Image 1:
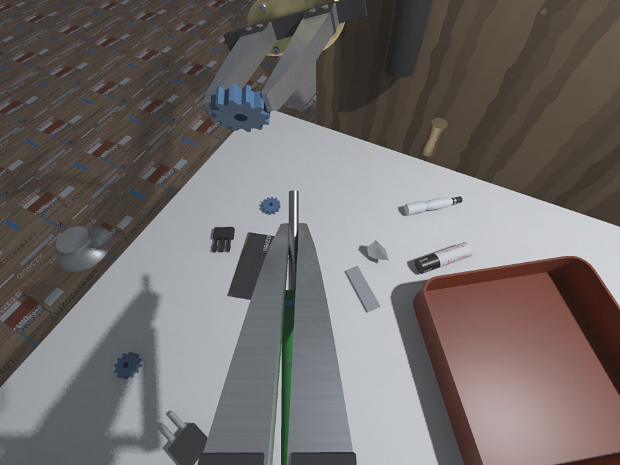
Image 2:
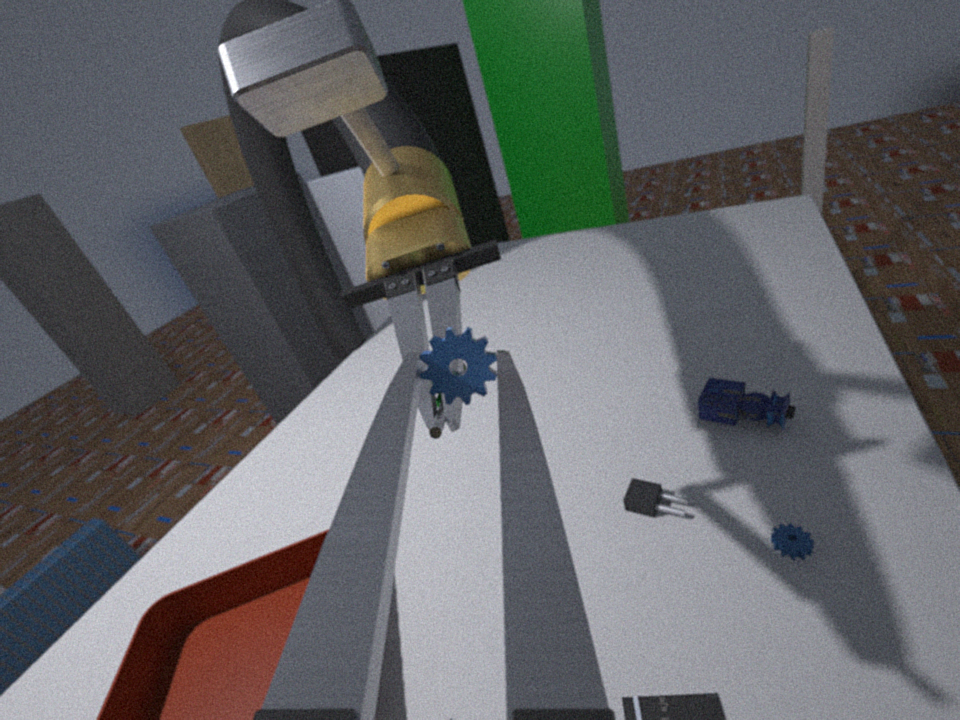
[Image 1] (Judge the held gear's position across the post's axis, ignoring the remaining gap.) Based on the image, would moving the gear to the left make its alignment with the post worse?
Yes
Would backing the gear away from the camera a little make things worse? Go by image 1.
No
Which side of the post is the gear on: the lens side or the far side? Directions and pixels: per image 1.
the lens side
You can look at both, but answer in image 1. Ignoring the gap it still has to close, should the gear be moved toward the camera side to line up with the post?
No
